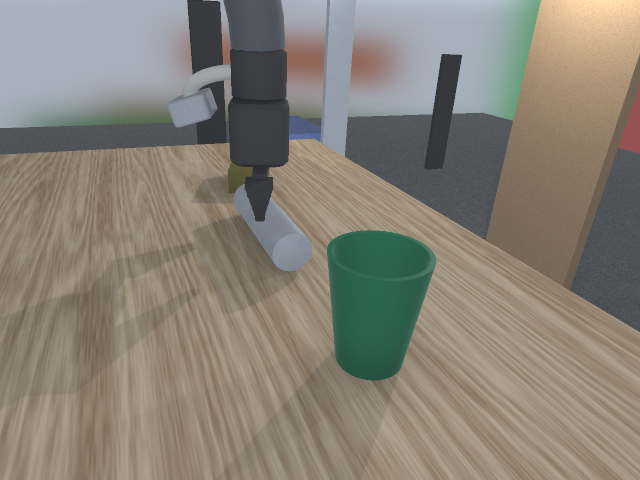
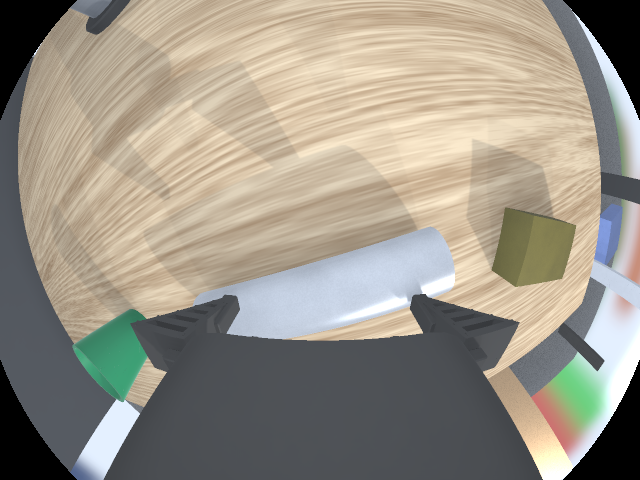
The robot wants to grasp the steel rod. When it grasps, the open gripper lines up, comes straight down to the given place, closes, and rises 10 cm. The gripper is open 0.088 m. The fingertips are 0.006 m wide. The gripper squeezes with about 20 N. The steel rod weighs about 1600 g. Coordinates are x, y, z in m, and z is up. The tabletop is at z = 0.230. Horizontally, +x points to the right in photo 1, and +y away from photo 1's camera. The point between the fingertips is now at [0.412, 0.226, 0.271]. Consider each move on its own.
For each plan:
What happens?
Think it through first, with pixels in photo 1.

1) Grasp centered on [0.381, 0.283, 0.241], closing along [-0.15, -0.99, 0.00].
Open fingertips: [230, 220] and [252, 195]
Their height above the table: 0.011 m
Way in: clear.
The fingers overlap it by 0.029 m from their tips.
They meet a corner or a slope.
That's too steep for friction to hold.
Answer: It slips out as the fingers close.

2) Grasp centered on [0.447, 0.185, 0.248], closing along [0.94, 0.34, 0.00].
Open fingertips: [248, 243] and [330, 233]
Their height above the table: 0.018 m
Way in: clear.
The fingers overlap it by 0.022 m from their tips.
Width at the pads: 0.041 m
Once gripped, the pads press on it about 5° from head-on.
Weight: about 1600 g
Center of mass: [268, 221], 0.043 m horizontally from the middle of where it's gripped
That's more twist than the pads can resist.
Answer: It swings in the fingers, since they grip too far from its center of mass.
